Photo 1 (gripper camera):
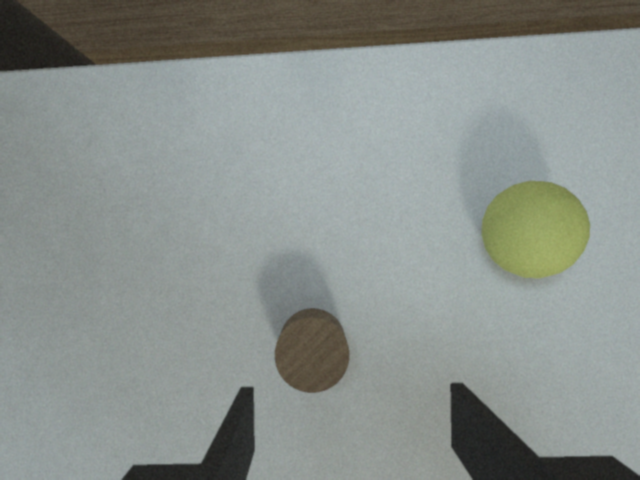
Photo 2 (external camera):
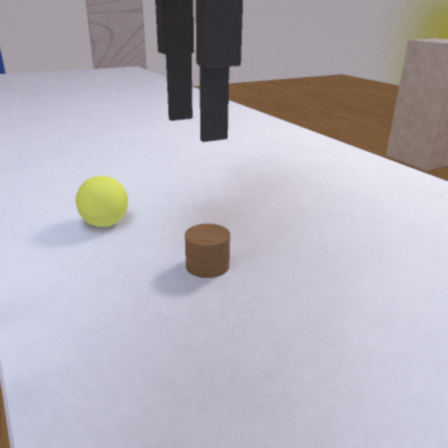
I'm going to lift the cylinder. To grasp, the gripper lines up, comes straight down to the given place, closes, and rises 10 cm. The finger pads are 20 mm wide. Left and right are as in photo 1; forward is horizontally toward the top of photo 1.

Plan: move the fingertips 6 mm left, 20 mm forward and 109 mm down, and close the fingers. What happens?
A finger catches its edge, and pushes it aside.
